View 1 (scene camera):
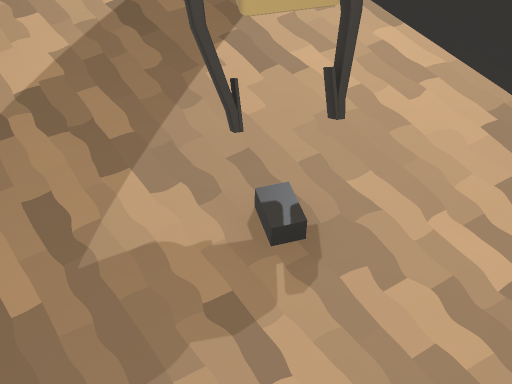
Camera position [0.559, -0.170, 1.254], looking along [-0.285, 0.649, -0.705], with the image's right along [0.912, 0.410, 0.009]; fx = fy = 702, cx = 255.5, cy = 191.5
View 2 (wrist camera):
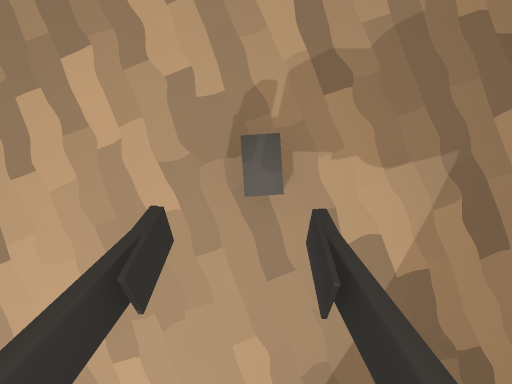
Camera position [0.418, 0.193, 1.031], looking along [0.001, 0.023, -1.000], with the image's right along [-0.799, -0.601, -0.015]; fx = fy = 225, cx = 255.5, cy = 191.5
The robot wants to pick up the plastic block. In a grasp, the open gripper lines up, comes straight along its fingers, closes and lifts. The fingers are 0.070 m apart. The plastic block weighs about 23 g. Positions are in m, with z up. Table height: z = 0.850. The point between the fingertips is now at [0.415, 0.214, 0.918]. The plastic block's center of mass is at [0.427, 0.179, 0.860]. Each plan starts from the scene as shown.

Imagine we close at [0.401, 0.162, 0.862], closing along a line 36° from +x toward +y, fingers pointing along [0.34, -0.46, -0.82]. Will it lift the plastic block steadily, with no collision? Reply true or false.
false

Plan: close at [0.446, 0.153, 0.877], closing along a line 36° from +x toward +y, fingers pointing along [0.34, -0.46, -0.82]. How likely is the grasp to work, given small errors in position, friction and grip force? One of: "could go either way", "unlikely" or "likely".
unlikely

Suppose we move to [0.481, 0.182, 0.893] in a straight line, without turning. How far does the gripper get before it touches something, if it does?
All the way

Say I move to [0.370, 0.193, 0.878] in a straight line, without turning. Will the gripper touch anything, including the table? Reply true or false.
false

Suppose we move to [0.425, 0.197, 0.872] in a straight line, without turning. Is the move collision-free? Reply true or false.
true

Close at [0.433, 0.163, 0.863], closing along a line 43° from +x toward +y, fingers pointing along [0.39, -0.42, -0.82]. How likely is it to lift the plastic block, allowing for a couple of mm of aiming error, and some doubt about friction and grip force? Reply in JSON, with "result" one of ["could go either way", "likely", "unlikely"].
{"result": "likely"}

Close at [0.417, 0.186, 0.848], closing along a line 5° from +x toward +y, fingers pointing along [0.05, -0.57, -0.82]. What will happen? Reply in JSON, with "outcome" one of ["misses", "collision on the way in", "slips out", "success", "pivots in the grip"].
{"outcome": "collision on the way in"}
